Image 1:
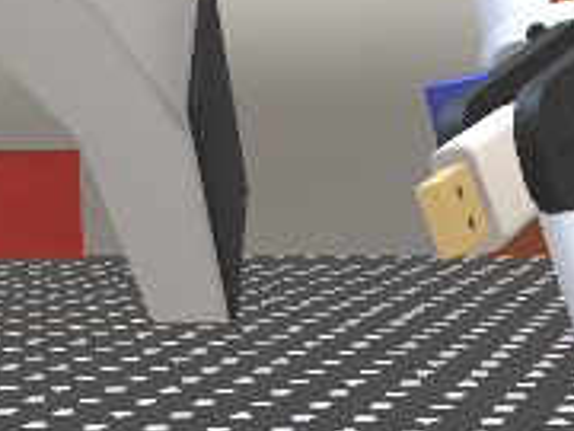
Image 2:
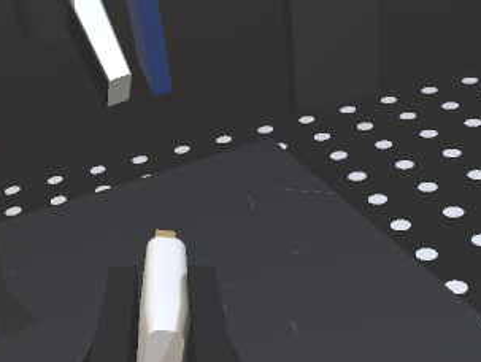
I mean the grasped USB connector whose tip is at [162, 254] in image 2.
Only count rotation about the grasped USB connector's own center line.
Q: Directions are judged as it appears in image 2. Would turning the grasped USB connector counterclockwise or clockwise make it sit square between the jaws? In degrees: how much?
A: counterclockwise, 7°

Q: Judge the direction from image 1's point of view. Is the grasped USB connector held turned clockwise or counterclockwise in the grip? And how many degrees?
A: counterclockwise, 7°

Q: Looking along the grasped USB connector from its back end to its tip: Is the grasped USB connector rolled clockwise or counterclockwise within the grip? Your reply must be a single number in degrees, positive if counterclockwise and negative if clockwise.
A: -7
